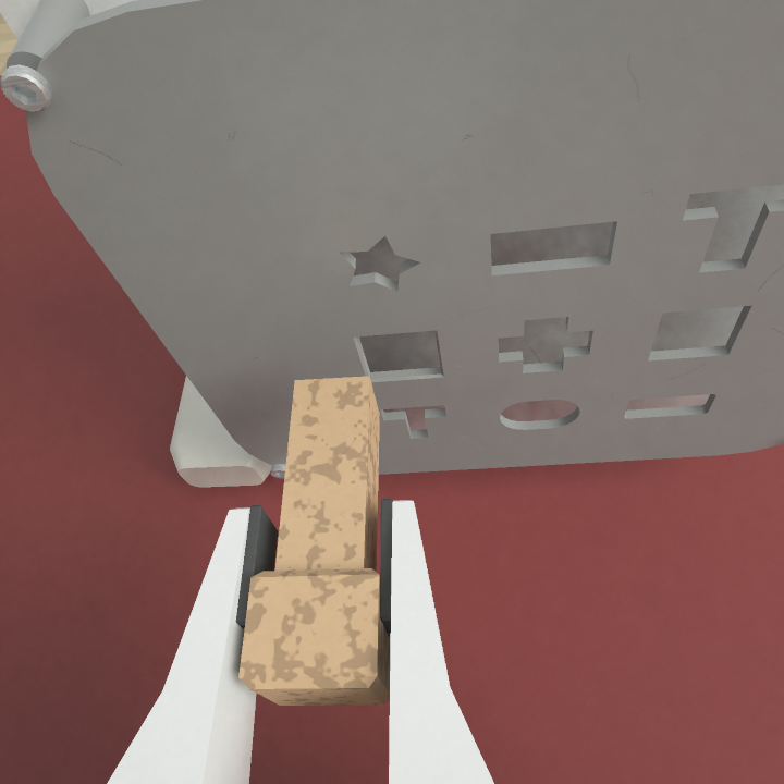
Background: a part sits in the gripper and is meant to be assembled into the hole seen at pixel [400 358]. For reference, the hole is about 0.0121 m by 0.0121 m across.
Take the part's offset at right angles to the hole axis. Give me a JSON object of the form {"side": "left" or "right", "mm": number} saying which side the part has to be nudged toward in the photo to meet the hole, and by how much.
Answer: {"side": "right", "mm": 9}
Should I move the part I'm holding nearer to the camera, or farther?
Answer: I should move it farther.
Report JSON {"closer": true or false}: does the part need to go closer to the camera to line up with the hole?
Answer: {"closer": false}
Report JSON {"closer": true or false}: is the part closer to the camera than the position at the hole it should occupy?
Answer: {"closer": true}
